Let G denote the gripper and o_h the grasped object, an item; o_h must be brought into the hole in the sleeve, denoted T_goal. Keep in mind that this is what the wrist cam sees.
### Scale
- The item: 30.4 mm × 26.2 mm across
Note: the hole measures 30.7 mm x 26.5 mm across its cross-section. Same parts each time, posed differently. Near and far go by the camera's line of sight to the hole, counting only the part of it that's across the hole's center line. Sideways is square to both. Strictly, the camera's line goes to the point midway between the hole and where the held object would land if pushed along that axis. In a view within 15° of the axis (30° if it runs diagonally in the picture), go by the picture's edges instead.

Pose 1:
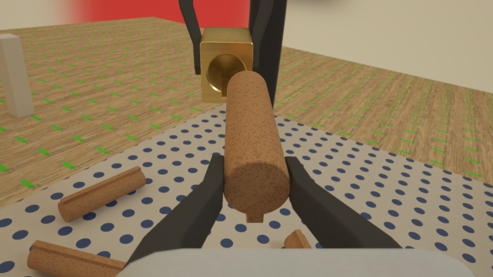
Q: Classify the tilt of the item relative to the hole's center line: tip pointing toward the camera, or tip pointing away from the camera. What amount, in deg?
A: 0 deg
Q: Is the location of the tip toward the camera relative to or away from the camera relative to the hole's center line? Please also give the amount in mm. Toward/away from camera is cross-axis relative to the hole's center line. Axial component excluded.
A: 5.7 mm away

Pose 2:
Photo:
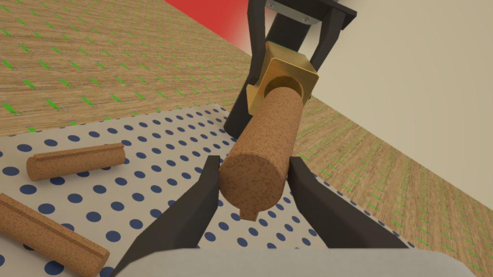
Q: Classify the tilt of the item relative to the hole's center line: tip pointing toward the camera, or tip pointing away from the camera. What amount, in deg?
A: 12 deg away
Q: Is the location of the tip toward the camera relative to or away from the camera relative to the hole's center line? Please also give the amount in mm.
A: 2.4 mm away

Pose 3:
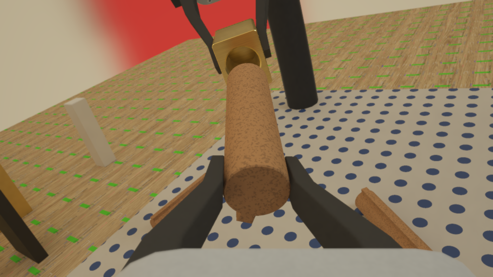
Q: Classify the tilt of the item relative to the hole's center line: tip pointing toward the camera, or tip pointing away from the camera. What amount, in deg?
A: 3 deg toward
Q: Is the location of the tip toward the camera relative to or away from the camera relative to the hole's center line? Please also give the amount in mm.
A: 2.2 mm toward

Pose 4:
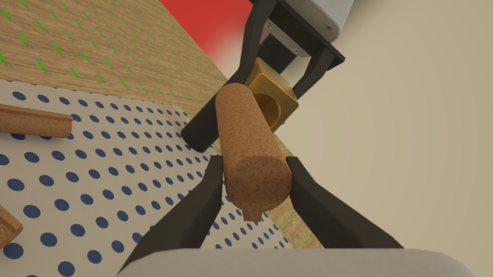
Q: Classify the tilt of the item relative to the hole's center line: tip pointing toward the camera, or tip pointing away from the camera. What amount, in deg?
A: 2 deg away
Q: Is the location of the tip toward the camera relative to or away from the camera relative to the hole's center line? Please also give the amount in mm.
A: 10.1 mm toward

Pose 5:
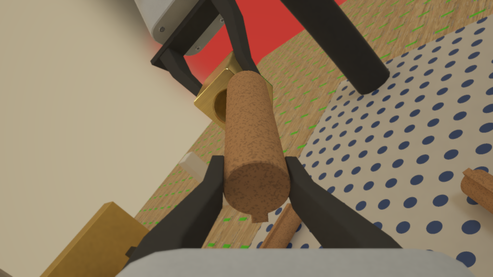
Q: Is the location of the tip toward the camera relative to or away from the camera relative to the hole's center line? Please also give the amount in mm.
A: 15.2 mm toward

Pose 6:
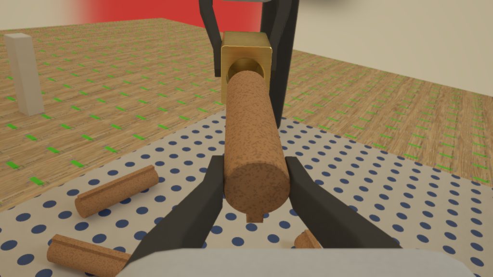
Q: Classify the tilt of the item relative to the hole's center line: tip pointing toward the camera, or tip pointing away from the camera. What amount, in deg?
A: 0 deg
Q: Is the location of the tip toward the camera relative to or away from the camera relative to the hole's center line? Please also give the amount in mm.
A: 0.0 mm

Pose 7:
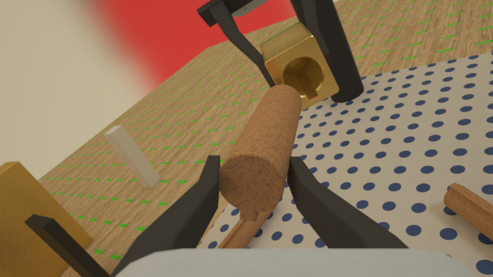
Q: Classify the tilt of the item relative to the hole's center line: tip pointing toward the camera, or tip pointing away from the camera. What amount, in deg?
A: 12 deg away
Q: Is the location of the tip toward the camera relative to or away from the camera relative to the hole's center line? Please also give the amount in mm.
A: 7.7 mm away

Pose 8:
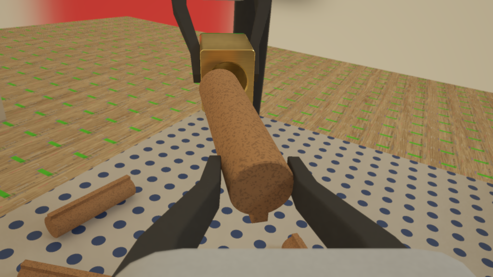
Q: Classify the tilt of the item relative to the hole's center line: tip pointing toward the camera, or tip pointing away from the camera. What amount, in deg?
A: 1 deg toward
